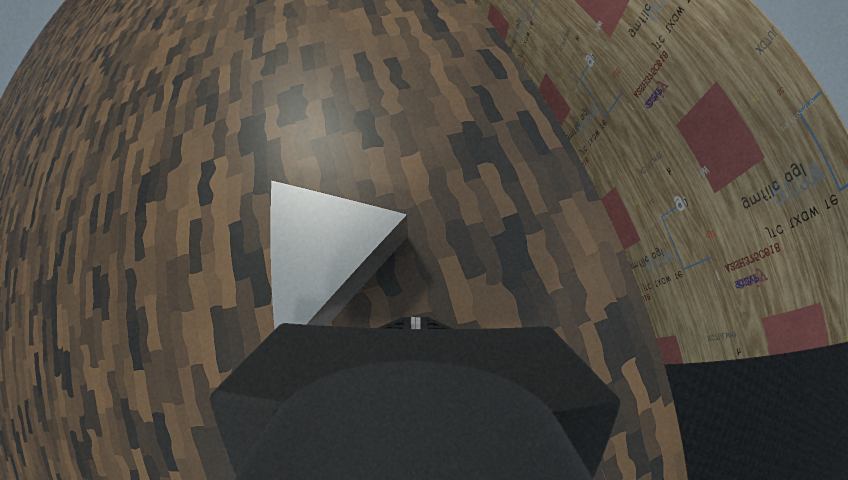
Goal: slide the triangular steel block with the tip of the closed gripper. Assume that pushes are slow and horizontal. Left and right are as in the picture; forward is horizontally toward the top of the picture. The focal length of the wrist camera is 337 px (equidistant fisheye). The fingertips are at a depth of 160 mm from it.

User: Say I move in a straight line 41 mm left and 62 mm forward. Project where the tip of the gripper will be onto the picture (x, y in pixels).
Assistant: [342, 204]

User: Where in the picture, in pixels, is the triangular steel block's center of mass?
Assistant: [322, 255]

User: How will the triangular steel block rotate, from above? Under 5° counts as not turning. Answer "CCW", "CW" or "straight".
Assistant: CCW

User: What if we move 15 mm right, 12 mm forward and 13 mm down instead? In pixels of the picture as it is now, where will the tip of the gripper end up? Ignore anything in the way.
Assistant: [444, 301]

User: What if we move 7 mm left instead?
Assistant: [400, 321]

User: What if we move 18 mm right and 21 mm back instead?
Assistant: [452, 364]
